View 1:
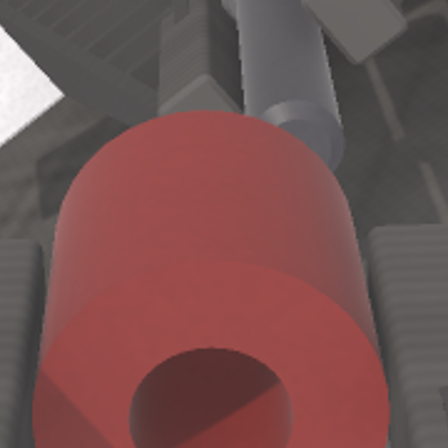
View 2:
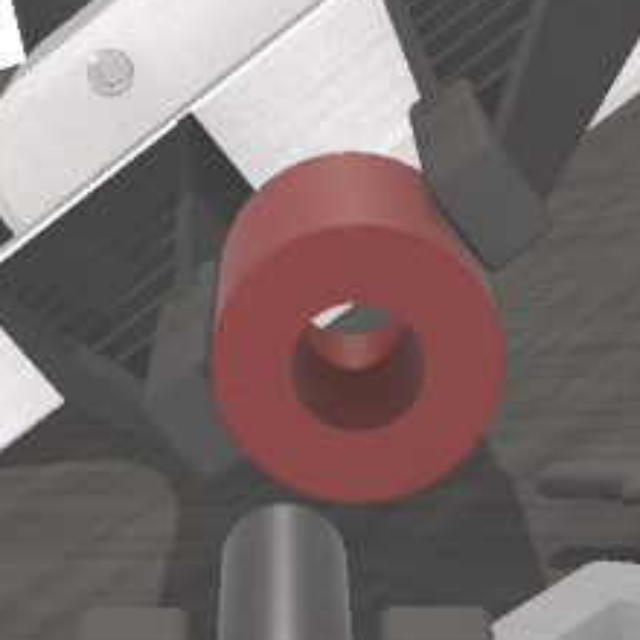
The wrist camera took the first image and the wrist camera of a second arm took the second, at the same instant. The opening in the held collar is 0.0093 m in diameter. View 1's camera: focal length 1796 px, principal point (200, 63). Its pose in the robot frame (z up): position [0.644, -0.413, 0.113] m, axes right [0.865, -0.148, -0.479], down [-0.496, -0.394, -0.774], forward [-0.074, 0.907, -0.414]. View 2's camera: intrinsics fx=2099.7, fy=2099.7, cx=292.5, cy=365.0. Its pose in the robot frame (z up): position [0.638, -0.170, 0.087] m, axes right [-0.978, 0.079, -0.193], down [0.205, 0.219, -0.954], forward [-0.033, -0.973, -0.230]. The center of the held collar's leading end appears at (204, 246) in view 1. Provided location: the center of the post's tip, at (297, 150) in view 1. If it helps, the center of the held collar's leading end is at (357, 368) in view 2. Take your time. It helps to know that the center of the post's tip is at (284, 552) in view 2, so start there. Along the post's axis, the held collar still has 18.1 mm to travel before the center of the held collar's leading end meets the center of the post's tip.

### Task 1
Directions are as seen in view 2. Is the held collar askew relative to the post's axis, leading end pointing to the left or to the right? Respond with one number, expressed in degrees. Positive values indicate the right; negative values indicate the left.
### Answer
0

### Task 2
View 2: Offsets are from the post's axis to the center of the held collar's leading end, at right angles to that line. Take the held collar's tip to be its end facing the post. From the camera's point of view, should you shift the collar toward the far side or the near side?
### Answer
The far side
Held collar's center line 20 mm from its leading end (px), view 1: (210, 408)
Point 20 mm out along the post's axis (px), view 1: (314, 269)
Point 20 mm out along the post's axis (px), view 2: (283, 429)
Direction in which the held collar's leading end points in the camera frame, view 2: [0.00, 0.33, -0.94]
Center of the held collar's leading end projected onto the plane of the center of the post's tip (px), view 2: (368, 472)
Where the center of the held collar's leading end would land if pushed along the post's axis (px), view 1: (202, 141)

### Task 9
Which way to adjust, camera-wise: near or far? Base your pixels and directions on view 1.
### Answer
Far.
